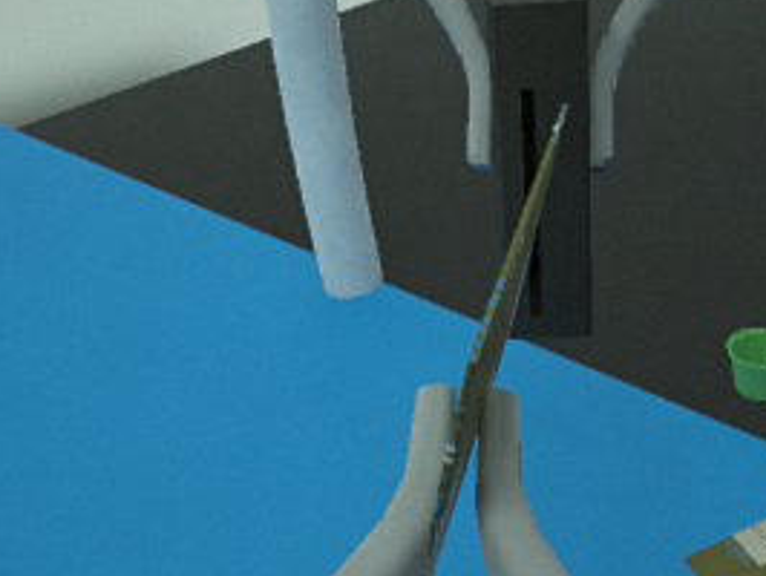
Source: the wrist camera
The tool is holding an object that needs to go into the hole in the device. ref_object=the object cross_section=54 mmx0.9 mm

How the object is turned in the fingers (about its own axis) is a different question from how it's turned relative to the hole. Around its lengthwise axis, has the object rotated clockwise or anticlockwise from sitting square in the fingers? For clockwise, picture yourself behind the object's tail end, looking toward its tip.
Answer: clockwise
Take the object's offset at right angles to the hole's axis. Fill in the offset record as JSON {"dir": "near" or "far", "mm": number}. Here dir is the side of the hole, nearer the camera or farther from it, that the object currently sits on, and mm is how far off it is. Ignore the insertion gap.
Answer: {"dir": "near", "mm": 2.4}
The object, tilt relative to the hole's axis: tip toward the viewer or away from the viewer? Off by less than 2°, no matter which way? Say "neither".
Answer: neither
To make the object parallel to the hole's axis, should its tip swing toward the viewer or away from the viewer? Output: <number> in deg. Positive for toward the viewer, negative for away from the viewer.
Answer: -1
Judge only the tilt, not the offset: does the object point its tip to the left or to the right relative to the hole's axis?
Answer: right
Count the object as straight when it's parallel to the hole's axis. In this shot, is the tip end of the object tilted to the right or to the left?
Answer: It's tilted to the right.
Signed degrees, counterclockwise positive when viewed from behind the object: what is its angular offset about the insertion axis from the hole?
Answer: -15
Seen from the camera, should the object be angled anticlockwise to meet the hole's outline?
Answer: Yes
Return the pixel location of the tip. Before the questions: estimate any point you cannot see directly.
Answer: [535, 222]
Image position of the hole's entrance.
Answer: [532, 210]
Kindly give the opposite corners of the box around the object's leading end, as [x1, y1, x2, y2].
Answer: [508, 109, 566, 321]
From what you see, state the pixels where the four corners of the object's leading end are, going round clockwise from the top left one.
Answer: [562, 109], [566, 110], [512, 321], [508, 320]
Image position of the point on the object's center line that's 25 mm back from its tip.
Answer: [515, 282]
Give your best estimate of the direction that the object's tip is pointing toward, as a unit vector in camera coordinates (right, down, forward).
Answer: [0.23, -0.43, 0.88]
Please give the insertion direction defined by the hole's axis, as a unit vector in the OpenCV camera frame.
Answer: [0.05, -0.41, 0.91]
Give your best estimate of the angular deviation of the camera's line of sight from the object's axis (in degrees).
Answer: 28
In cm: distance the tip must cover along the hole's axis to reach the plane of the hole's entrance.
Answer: 1.16 cm
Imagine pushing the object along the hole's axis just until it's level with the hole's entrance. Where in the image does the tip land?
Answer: [534, 200]
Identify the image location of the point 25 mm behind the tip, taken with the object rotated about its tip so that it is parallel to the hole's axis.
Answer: [540, 281]
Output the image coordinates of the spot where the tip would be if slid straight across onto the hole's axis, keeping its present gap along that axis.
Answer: [533, 233]
